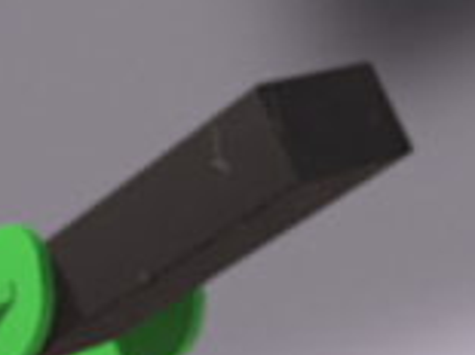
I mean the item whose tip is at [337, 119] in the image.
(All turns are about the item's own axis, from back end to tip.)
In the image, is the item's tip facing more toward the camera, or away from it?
Toward

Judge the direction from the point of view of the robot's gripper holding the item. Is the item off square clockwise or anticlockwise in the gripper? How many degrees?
Clockwise, 15.8 degrees

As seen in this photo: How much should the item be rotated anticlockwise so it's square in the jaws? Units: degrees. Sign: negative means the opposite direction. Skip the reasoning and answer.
-15.8

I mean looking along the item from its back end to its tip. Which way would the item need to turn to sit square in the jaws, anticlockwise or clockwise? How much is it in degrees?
Anticlockwise, 15.8 degrees

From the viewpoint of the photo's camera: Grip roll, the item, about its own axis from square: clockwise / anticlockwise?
Anticlockwise
